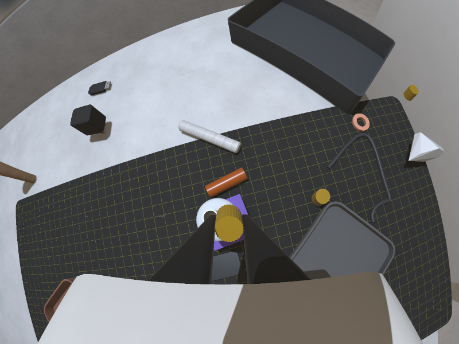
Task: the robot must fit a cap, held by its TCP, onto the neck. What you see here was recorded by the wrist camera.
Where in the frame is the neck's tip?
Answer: [210, 217]
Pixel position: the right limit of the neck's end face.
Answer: [218, 217]
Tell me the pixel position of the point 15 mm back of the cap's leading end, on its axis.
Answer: [229, 225]
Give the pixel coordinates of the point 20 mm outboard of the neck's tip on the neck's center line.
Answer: [203, 215]
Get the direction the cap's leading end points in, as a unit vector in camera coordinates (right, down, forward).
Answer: [0.01, -0.22, 0.98]
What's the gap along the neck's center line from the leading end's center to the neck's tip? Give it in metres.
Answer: Hard to tell from nearly end-on: probably 0.0000 to 0.0150 m. A look from the side would help.
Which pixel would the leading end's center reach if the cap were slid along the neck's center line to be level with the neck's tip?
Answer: [229, 216]
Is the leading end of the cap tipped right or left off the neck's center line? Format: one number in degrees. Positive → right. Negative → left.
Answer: -6
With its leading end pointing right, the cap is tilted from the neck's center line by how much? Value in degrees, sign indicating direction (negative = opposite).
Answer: -6
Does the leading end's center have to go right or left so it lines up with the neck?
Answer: Left
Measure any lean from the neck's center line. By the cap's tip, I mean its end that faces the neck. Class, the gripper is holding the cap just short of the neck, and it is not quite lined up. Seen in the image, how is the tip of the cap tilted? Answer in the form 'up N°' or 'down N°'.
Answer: up 26°
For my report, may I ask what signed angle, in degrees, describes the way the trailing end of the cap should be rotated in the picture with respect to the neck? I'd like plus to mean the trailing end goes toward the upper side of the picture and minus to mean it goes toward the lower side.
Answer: +26°
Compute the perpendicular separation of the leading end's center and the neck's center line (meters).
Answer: 0.0137
